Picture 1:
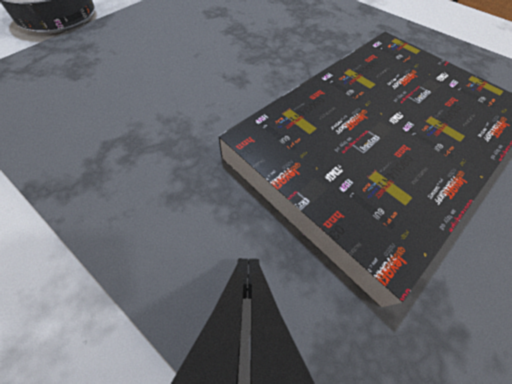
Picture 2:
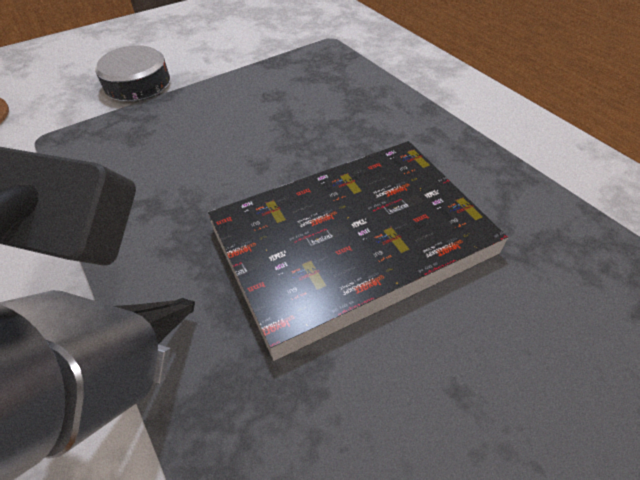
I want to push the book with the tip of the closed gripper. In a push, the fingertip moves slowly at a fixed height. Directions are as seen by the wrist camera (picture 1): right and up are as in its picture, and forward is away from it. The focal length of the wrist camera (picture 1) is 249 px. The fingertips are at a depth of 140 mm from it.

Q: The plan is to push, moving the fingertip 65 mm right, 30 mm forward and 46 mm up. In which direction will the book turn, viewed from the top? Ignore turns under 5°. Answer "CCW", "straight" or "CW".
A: straight
